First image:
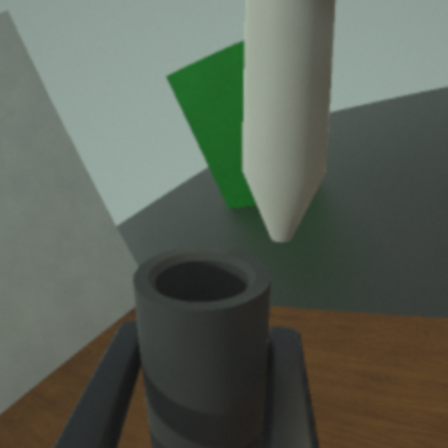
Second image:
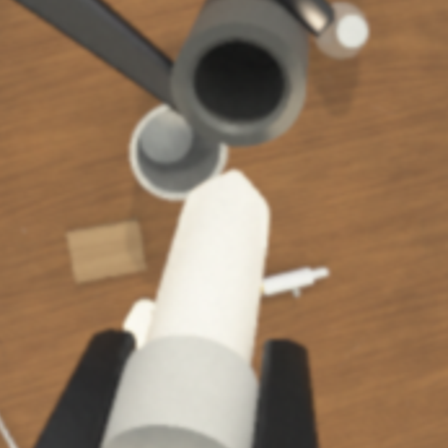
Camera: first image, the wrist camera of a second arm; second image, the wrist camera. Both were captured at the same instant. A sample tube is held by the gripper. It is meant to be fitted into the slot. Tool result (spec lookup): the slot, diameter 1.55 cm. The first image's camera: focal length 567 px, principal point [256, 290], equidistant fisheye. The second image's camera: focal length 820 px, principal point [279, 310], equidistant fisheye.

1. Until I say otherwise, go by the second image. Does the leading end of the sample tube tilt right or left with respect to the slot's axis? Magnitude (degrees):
0.0°

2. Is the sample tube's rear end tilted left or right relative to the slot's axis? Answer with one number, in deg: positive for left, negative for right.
0.0

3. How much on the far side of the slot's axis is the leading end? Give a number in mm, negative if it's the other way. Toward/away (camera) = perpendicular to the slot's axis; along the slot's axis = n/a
16.0
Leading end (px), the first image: [281, 238]
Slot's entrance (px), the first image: [201, 274]
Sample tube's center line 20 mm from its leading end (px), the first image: [285, 127]
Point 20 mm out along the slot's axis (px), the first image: [199, 156]
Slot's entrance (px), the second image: [237, 86]
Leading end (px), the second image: [234, 179]
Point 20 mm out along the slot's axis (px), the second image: [223, 138]
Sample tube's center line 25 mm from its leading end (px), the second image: [216, 261]
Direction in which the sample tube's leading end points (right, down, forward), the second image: [0.06, -0.61, 0.79]
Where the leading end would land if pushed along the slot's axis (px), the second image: [236, 172]
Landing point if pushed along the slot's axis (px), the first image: [280, 251]

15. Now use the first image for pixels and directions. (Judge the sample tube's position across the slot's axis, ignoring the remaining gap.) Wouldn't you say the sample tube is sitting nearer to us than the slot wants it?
No
